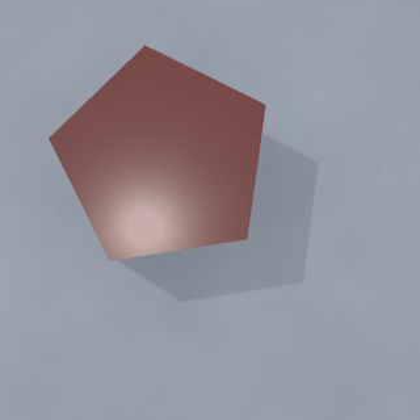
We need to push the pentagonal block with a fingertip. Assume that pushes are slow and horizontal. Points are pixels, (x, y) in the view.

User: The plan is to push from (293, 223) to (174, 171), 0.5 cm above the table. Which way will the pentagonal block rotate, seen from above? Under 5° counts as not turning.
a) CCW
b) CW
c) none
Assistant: c
